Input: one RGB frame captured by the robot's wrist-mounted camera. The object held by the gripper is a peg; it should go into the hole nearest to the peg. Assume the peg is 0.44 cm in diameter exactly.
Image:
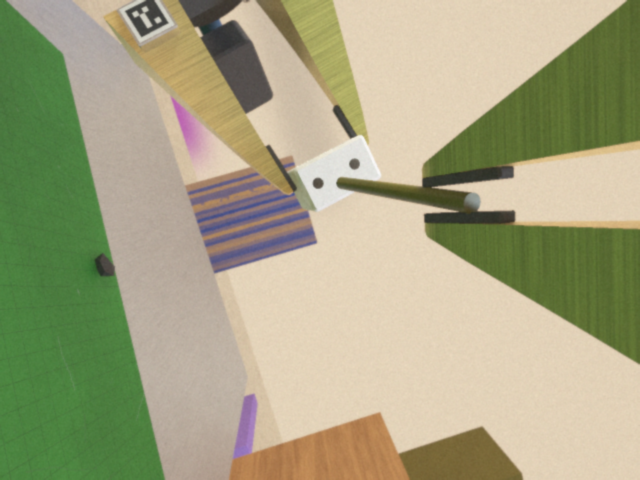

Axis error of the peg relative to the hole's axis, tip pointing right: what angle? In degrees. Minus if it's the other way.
-10
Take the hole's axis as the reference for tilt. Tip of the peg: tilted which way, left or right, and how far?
10° to the left
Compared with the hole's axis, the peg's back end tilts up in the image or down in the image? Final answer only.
Down
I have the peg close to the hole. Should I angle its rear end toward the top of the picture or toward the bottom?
Top
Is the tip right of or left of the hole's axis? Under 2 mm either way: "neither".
Right
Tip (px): (341, 182)
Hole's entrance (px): (318, 183)
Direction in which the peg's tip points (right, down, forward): [-0.37, -0.19, 0.91]
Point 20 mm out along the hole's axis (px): (329, 181)
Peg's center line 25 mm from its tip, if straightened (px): (364, 180)
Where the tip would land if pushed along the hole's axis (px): (326, 184)
